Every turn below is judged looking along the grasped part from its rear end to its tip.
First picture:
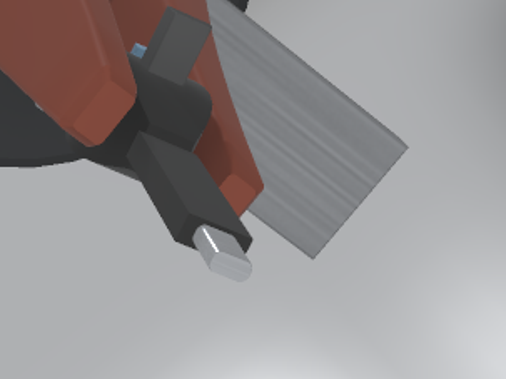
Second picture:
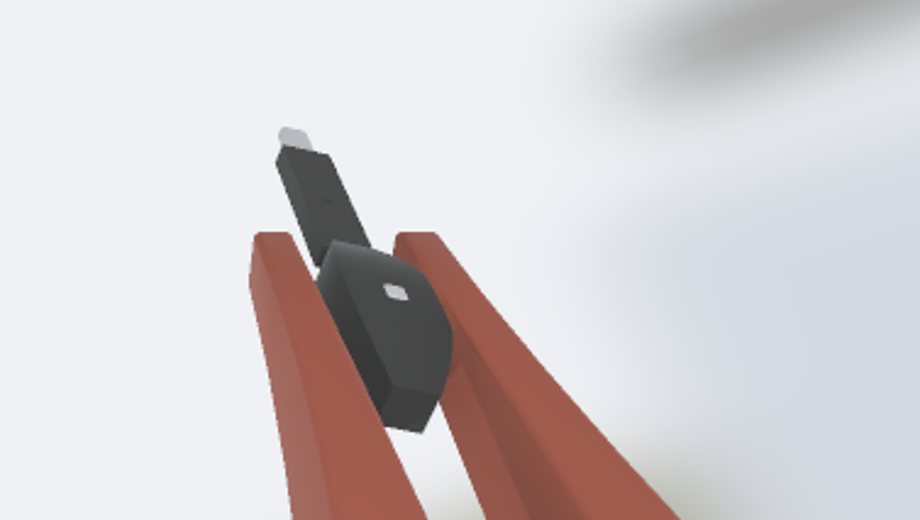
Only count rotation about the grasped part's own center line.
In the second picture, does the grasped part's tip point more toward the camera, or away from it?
away

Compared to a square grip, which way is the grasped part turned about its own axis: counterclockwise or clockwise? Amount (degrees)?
13.4 degrees clockwise

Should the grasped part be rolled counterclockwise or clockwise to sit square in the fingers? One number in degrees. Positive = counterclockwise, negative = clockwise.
13.4
